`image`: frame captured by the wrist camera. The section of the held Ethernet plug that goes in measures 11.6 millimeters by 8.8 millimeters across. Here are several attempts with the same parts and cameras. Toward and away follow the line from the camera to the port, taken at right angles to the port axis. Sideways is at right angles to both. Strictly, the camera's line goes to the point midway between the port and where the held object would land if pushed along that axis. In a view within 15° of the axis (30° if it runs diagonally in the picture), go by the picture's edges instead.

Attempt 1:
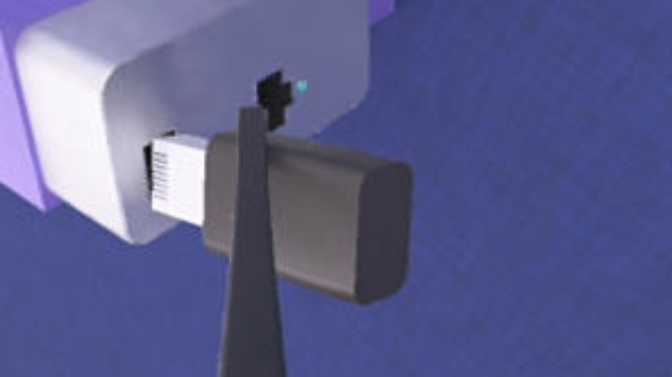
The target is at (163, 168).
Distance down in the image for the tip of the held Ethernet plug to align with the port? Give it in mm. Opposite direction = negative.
-0.1
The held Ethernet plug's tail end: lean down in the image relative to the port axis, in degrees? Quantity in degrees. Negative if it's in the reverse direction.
-8
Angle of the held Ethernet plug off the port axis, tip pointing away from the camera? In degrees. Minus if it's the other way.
7
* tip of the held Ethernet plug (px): (167, 170)

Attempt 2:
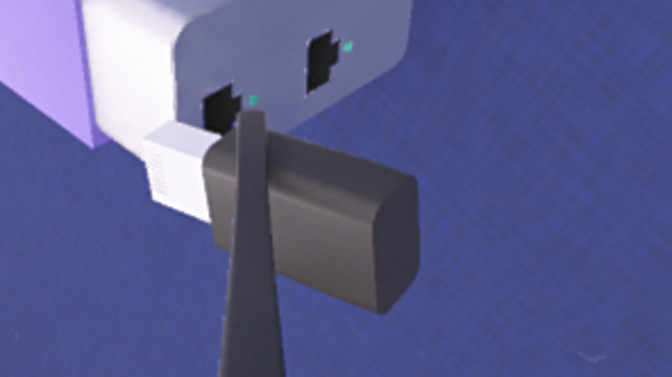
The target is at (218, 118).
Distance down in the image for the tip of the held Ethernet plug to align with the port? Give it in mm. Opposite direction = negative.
-10.9
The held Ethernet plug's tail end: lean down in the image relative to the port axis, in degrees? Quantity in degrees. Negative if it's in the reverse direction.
-11
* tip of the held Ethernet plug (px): (160, 159)

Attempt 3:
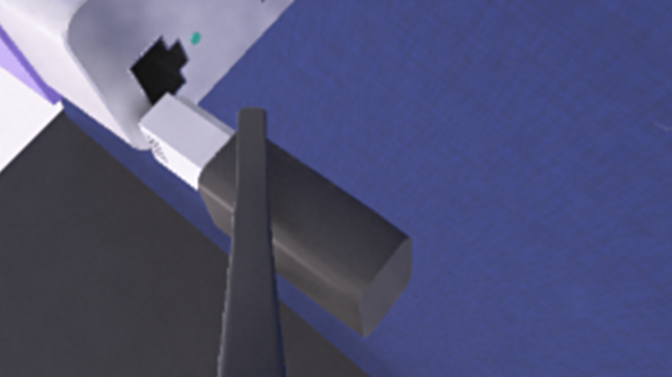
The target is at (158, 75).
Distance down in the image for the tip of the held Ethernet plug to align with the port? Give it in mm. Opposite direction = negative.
-6.3
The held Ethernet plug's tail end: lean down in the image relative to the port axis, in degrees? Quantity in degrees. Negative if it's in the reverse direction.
1
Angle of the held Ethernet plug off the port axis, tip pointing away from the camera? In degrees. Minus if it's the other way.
-6
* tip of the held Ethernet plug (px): (161, 126)

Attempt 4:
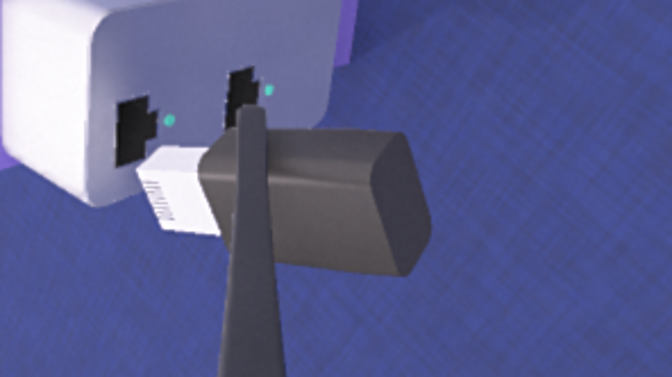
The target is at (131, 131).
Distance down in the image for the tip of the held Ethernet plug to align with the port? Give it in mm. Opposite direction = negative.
-5.7
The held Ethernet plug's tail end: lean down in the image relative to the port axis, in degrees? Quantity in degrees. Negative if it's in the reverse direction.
-18
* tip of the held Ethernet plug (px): (161, 187)

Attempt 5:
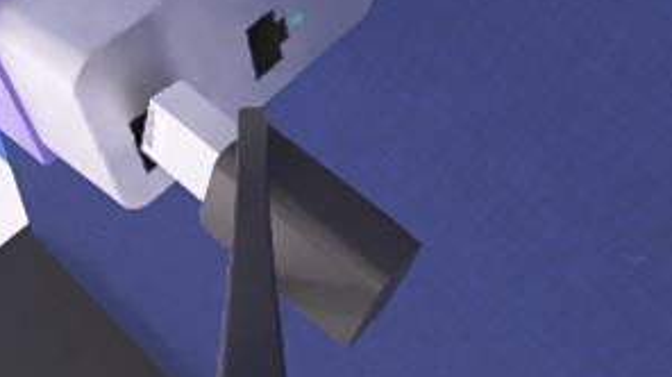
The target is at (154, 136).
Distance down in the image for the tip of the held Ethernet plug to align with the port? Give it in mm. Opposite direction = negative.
3.4
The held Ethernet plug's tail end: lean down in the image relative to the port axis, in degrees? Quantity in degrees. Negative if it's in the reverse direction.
6
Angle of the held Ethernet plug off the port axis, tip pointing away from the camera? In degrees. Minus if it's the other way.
-16
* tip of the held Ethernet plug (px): (160, 114)

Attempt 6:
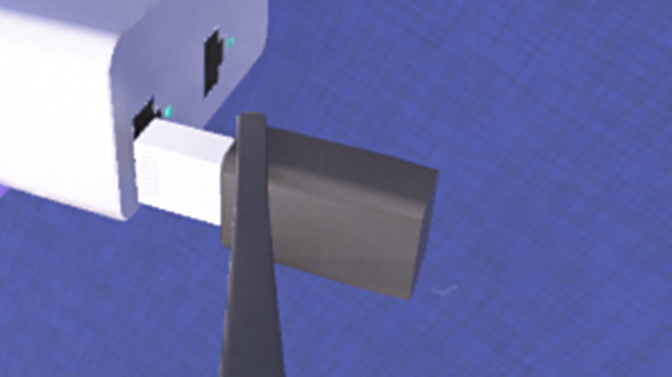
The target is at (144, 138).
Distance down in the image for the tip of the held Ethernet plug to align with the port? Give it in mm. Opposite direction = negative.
-3.3
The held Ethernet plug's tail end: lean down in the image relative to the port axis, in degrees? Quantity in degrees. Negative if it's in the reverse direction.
0
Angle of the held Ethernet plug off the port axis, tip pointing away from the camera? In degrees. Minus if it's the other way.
0
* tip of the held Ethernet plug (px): (146, 159)
